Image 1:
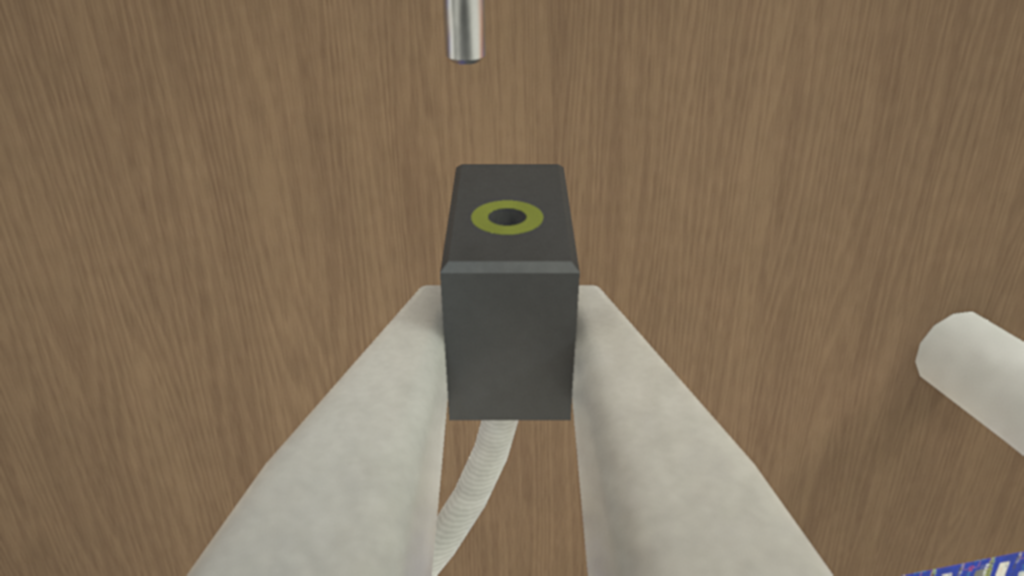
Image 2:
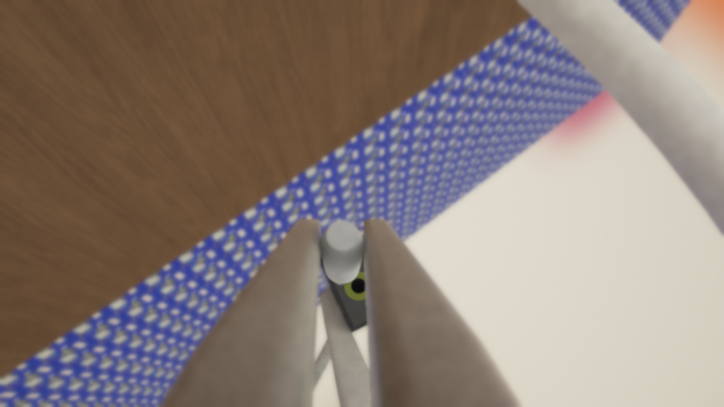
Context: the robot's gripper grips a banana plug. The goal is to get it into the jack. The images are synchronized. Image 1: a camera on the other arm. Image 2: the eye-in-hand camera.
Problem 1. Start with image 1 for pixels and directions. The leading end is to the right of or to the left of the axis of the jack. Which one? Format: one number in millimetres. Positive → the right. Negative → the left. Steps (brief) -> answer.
Leading end at (465, 60), jack at (507, 217)
Gap along the axis ≈ 16.4 mm
Pushed straight in, it lands at (470, 208)
Its miss has a component of 36.3 px to the left
Scale that way ≈ 9.05 px/mm
Offset = 36.3 / 9.05 = 4.0 mm
Final answer: -4.0
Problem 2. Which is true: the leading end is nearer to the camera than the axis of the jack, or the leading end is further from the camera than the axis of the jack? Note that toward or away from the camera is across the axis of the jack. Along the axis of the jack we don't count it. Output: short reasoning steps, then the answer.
Leading end at (465, 60), jack at (507, 217)
Gap along the axis ≈ 16.4 mm
Pushed straight in, it lands at (470, 208)
Its miss has a component of 8.9 px further from the camera
Scale that way ≈ 4.18 px/mm
Offset = 8.9 / 4.18 = 2.1 mm
Final answer: further
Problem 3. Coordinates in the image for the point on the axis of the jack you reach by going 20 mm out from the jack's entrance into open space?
(506, 27)
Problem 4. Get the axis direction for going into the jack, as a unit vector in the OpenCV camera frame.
[0.00, 0.84, 0.55]
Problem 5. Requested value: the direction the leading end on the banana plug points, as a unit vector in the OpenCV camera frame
[0.00, 0.84, 0.55]
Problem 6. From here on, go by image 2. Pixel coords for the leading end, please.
(342, 277)
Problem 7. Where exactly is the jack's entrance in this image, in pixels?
(358, 285)
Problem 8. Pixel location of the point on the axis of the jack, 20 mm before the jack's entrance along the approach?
(361, 275)
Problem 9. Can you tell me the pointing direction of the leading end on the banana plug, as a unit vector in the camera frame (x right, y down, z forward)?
[-0.04, 0.27, 0.96]
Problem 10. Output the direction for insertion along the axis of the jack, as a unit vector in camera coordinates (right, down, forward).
[-0.04, 0.27, 0.96]
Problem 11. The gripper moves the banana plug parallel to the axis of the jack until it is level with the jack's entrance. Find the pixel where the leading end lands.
(342, 285)
